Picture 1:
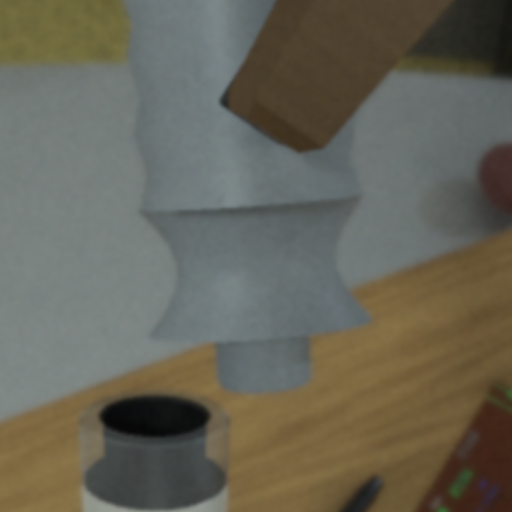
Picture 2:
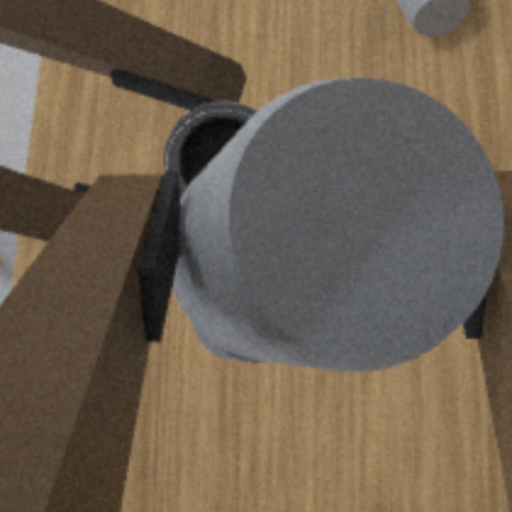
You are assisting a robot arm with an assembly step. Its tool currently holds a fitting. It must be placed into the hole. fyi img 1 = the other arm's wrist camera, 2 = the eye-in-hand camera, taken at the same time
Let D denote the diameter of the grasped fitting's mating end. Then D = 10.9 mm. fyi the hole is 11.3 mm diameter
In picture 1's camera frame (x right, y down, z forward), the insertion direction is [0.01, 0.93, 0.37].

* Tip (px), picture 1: (265, 381)
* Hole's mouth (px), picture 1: (154, 415)
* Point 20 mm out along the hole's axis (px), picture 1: (154, 233)
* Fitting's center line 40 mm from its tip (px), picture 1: (236, 29)
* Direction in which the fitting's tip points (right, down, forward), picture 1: [0.09, 0.96, 0.25]
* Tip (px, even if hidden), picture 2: (243, 264)
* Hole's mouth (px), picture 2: (223, 160)
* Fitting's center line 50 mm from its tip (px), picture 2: (343, 228)
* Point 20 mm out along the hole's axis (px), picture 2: (225, 141)
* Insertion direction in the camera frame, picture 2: [-0.09, 0.21, 0.97]
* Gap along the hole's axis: 1.4 mm
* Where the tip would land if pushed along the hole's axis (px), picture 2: (243, 264)
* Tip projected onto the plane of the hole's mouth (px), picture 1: (264, 393)
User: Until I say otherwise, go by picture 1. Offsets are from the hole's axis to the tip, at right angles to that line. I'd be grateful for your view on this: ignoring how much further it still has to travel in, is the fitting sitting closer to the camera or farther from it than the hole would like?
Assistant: farther
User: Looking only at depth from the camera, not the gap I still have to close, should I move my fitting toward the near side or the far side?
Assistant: Toward the near side.
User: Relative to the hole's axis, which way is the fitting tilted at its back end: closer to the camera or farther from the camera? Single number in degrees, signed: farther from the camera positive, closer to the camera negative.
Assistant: 7
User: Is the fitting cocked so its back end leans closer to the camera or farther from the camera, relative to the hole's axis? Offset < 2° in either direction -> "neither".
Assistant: Farther
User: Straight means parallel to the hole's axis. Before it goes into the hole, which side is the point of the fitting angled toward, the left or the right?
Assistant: It's angled toward the right.
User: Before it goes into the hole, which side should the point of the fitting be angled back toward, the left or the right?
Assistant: It should be angled back toward the left.
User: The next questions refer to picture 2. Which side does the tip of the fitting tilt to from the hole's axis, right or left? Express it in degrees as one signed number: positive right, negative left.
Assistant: -8
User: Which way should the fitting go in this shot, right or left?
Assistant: It should go left.
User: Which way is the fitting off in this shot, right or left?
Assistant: It's off to the right.
